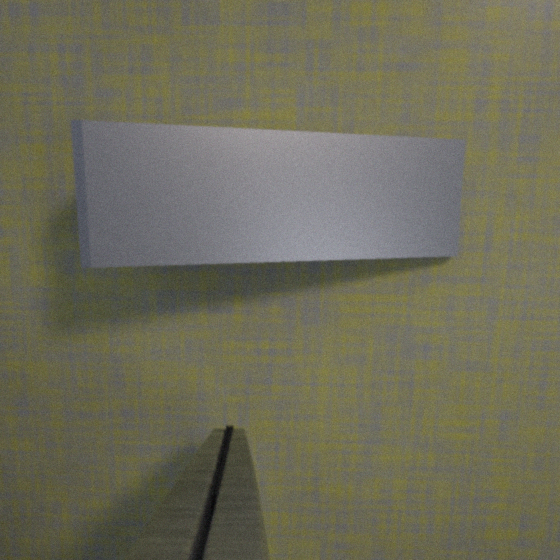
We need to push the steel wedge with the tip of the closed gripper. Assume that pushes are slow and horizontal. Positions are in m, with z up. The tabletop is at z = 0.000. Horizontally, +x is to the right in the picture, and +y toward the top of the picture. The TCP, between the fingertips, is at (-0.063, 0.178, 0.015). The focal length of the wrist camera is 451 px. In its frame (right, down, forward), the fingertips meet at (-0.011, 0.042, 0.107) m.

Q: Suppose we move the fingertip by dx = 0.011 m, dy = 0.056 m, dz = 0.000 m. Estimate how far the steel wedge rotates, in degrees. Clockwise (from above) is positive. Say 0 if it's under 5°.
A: -21

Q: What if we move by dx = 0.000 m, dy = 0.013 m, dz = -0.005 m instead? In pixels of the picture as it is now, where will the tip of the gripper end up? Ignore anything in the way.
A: (234, 395)
